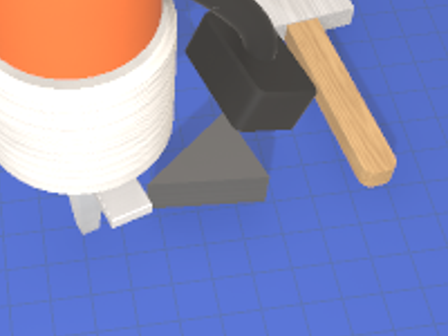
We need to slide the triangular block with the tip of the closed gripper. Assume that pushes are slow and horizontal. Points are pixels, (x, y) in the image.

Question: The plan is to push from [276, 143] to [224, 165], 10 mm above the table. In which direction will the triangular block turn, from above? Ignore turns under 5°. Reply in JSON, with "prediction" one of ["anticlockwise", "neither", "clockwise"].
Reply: {"prediction": "neither"}
